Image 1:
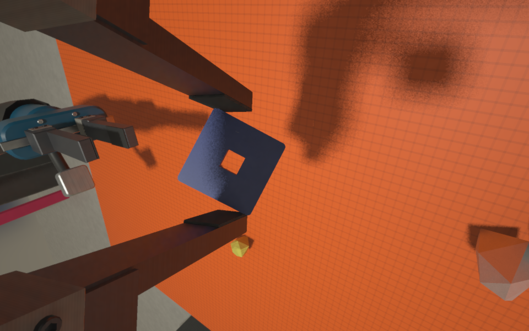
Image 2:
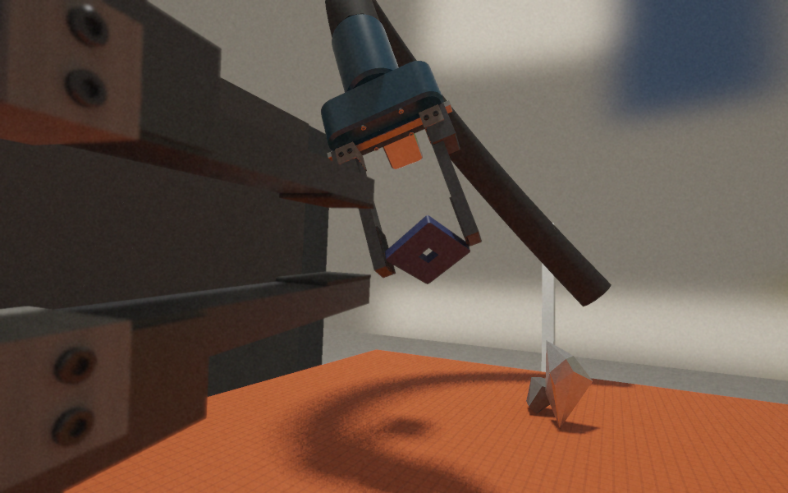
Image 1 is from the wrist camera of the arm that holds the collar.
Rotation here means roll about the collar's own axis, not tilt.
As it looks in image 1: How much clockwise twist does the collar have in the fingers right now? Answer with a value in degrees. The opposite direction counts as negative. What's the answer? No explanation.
25
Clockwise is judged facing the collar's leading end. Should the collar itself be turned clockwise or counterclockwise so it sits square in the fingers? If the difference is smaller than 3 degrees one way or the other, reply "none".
clockwise
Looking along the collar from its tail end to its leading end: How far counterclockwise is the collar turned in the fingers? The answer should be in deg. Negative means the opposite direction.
-25
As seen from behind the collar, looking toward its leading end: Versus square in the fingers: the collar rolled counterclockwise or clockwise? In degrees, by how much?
25 degrees clockwise
